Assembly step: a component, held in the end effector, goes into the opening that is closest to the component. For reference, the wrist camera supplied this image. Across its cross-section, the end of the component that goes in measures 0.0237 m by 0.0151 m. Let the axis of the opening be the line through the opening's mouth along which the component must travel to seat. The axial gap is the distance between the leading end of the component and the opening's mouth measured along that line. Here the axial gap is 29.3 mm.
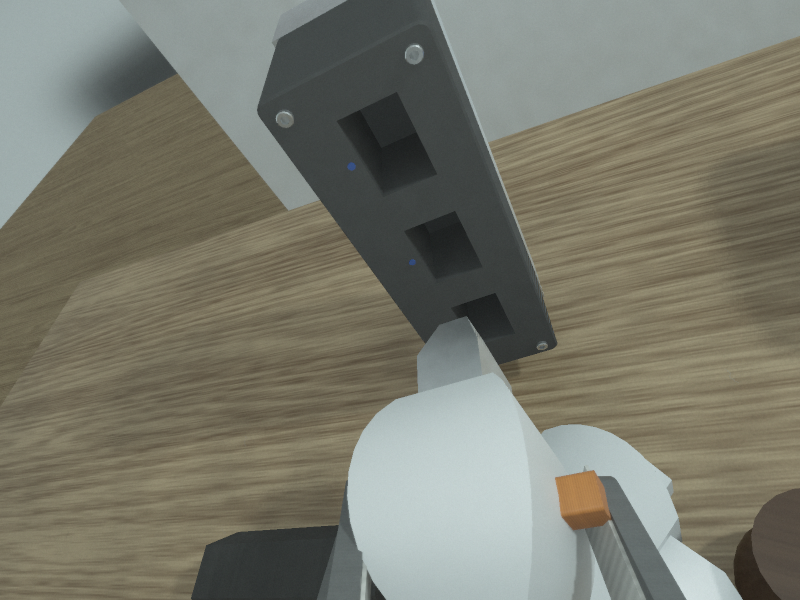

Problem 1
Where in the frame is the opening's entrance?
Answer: [444, 249]

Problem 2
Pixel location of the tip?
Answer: [461, 332]

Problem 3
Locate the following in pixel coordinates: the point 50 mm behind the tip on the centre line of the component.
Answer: [484, 537]

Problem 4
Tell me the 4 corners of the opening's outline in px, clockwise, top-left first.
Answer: [403, 231], [455, 210], [482, 267], [435, 283]

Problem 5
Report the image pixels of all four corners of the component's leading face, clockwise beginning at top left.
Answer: [439, 324], [466, 316], [483, 340], [457, 348]

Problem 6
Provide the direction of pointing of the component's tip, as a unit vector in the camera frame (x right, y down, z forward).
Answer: [-0.01, -0.75, 0.66]

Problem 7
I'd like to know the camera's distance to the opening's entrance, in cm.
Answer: 15.0 cm

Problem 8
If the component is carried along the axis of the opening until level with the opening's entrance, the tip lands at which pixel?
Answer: [449, 256]

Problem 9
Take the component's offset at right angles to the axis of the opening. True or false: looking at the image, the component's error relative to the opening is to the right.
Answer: True

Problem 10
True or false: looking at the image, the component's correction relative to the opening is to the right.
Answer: False

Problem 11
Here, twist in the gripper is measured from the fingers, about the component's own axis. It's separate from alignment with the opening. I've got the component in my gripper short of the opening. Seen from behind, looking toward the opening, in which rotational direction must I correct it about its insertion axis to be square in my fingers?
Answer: Clockwise

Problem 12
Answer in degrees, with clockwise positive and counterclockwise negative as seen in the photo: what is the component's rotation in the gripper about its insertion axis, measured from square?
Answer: -27.1°

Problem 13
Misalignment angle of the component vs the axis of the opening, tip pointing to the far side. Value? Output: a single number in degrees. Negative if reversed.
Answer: -0.9

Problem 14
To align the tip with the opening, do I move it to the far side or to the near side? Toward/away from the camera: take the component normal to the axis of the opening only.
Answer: near side

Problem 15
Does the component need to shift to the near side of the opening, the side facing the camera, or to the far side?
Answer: near

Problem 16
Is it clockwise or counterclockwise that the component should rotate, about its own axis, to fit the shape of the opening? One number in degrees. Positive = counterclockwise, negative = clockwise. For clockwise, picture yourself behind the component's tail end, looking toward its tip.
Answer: -2.8

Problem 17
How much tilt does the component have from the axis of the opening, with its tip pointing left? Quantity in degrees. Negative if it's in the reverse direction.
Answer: -2.2

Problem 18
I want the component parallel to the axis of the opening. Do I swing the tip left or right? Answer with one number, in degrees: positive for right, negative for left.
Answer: -2.2
